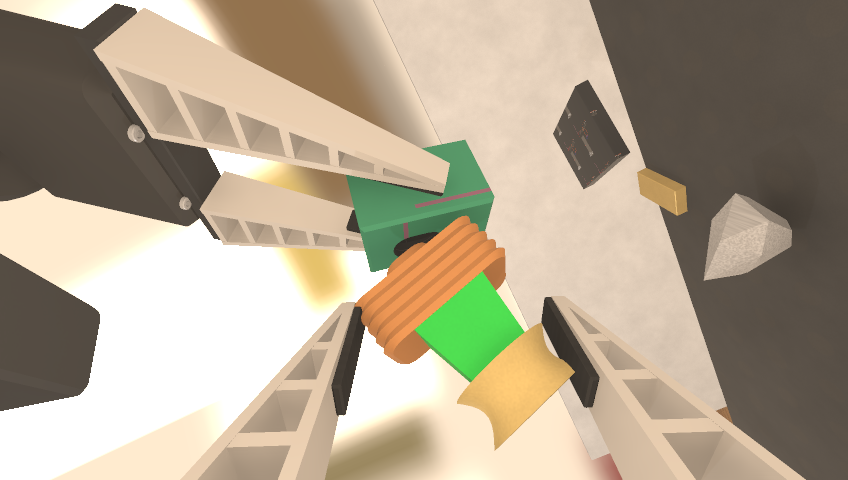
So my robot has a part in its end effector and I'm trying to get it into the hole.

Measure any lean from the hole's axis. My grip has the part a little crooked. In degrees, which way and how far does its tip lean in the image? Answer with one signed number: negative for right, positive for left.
21°
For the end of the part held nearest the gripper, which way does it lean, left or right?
right
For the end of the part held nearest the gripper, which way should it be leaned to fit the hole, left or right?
left
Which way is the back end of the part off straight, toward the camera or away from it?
Toward the camera, by 2°.
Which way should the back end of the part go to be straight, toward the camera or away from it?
Away from the camera, by 2°.
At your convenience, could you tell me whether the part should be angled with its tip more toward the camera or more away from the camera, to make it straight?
Toward
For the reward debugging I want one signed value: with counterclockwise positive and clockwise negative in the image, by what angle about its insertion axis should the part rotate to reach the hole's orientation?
-13°
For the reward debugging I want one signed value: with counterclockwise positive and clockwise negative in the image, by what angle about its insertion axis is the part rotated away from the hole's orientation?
13°
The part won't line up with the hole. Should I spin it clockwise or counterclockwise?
Spin it 13° clockwise.
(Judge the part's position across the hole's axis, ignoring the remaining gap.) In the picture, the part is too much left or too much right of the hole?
Too much left
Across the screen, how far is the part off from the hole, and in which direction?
5.4 mm to the left
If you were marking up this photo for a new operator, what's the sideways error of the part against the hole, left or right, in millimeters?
Left, 5.4 mm
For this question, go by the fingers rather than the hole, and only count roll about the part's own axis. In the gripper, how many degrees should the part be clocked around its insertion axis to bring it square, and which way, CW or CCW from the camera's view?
14° CW
